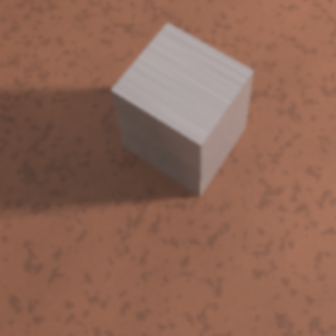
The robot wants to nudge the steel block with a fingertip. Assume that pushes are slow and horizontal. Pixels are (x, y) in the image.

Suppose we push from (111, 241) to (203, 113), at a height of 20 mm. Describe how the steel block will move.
It slides, and turns counterclockwise by about 25° (seen from above).
